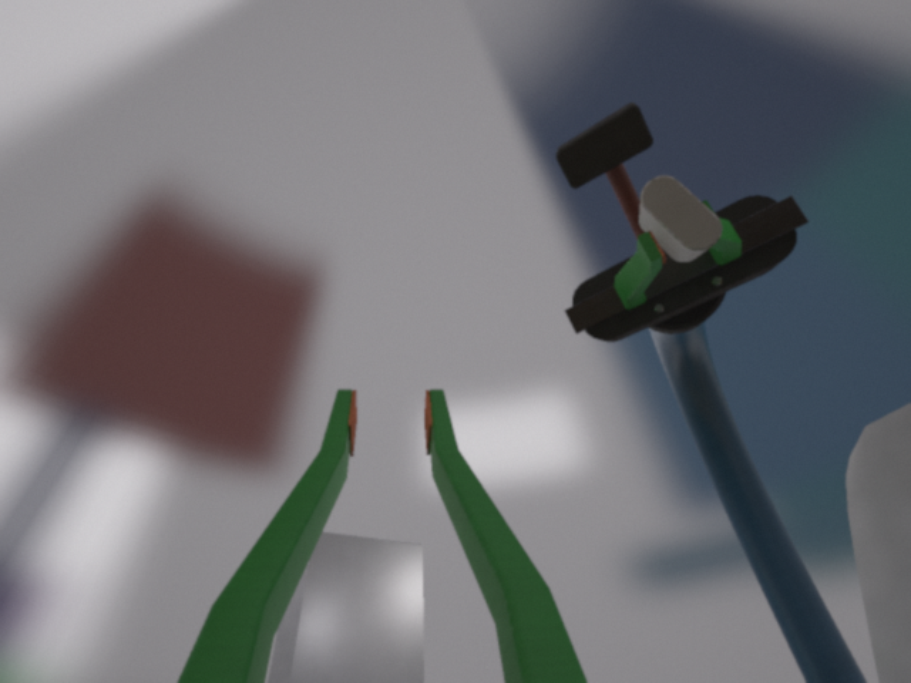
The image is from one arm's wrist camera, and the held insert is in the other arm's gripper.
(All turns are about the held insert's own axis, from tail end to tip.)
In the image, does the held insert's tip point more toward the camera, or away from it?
toward
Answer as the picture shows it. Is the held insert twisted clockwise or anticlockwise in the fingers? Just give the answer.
anticlockwise
